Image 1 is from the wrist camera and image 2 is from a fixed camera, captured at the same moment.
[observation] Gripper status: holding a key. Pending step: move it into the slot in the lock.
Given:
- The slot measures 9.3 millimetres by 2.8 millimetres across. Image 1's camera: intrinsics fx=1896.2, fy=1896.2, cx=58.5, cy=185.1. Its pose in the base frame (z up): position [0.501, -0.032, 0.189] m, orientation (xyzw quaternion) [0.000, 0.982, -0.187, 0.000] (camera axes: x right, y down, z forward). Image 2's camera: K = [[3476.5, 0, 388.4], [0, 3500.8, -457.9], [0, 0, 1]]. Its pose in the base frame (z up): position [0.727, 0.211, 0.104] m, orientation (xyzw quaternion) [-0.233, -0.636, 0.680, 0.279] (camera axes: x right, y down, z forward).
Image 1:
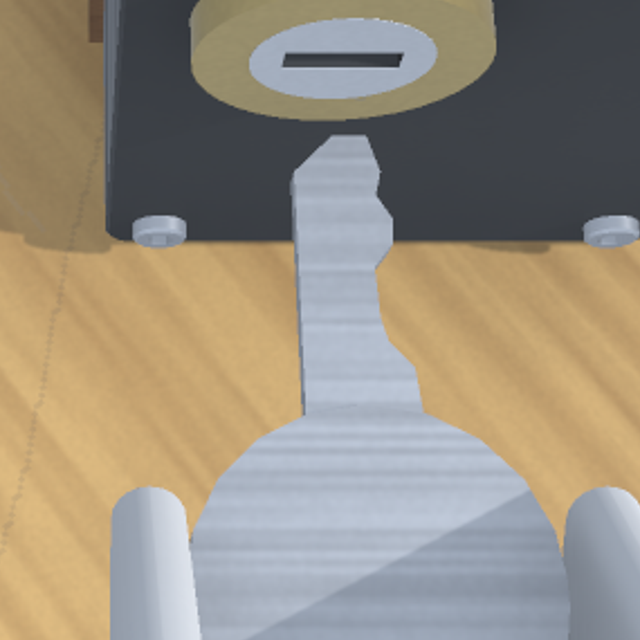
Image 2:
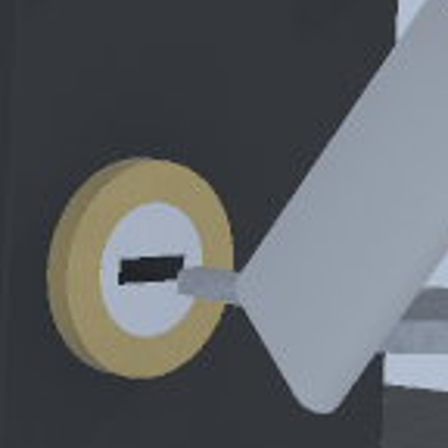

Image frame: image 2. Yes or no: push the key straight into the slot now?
Yes. It's lined up and straight, so push it straight in.
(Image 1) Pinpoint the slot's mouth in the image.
(342, 60)
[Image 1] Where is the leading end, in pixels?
(347, 141)
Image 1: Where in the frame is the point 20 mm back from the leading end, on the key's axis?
(362, 391)
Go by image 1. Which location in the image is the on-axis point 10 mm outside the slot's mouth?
(349, 177)
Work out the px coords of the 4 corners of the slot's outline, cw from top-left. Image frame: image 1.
(285, 52), (404, 52), (398, 67), (281, 67)
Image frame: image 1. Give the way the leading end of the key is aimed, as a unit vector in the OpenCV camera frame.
[0.00, -0.93, 0.37]
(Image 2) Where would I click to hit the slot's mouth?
(151, 269)
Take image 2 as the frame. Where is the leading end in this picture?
(190, 277)
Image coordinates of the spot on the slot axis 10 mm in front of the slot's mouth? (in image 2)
(208, 280)
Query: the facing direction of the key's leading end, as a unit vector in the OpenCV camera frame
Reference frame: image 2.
[-0.68, 0.03, 0.74]
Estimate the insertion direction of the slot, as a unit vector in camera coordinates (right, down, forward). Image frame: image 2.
[-0.68, 0.03, 0.74]
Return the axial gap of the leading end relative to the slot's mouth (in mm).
6.9 mm
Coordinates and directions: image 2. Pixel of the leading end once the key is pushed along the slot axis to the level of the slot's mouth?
(151, 269)
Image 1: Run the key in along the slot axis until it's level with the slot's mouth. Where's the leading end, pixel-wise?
(342, 60)
